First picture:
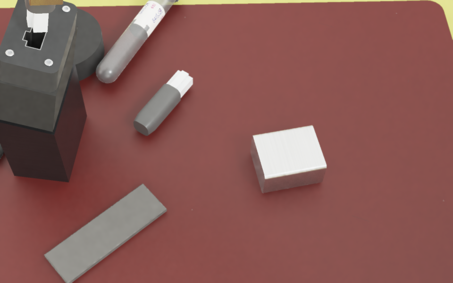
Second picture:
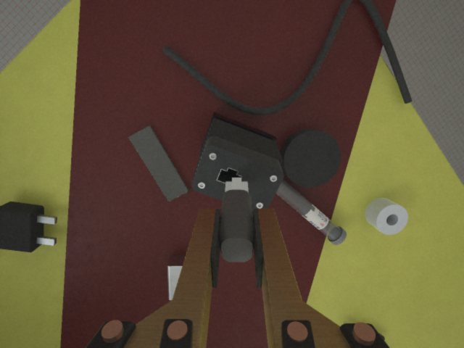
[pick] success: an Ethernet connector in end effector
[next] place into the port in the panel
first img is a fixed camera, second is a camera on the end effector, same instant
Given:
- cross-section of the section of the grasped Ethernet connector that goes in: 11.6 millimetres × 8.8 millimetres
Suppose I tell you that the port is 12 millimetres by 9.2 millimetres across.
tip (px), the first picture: (38, 23)
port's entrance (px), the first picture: (36, 38)
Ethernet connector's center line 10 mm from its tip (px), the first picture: (39, 9)
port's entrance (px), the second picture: (229, 178)
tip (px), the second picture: (236, 186)
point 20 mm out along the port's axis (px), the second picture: (228, 196)
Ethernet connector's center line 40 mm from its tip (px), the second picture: (236, 233)
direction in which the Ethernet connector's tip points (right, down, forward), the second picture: [0.02, -0.43, 0.90]
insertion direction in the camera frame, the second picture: [0.02, -0.43, 0.90]
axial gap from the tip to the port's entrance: 6.7 mm
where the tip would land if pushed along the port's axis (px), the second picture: (236, 181)
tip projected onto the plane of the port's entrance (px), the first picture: (38, 31)
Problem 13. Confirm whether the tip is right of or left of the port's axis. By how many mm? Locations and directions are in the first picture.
right, 1.0 mm
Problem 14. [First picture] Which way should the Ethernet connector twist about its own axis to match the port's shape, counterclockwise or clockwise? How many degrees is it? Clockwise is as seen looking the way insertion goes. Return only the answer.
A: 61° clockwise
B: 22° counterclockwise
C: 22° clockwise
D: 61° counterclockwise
C
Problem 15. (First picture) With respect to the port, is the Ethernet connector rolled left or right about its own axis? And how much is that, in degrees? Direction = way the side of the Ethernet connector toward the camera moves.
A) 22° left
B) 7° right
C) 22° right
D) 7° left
C
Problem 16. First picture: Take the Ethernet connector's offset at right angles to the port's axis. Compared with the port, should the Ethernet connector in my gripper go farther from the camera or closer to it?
It should go closer to the camera.
